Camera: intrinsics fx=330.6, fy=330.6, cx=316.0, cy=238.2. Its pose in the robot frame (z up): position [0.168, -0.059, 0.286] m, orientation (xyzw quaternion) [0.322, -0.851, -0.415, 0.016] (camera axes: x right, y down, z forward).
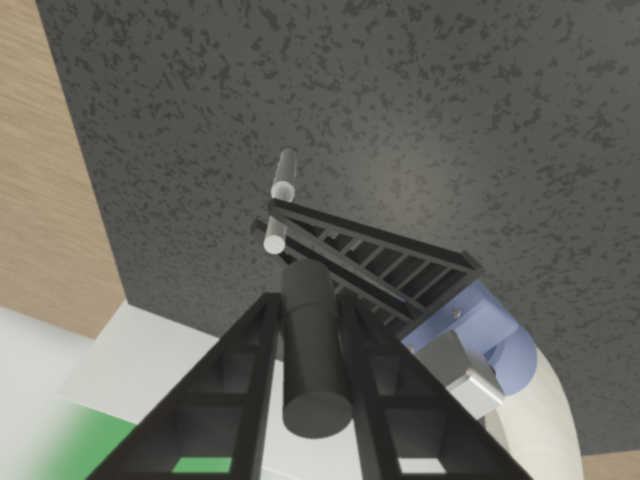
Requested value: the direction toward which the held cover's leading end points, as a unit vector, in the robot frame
[0.03, 0.47, -0.88]
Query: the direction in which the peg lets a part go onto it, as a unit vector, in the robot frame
[0.00, 0.45, -0.89]
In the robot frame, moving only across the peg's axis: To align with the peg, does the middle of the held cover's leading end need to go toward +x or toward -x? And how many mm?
10.6 mm +x
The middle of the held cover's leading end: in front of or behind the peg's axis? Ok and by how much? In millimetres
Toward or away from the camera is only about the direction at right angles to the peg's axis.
0.2 mm behind
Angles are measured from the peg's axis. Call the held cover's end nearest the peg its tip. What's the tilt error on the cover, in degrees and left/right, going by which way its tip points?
2° left
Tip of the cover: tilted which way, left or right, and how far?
2° to the left
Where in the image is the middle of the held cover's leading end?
(306, 280)
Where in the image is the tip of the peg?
(274, 244)
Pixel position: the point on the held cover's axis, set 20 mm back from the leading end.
(309, 320)
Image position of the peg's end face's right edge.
(284, 245)
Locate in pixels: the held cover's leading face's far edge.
(304, 301)
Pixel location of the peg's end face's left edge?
(264, 244)
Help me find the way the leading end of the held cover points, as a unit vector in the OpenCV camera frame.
[-0.08, -0.43, 0.90]
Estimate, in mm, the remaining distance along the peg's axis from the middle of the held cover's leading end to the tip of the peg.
23.8 mm
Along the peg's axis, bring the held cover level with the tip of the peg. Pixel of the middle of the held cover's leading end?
(305, 247)
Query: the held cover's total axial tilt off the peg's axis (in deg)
2
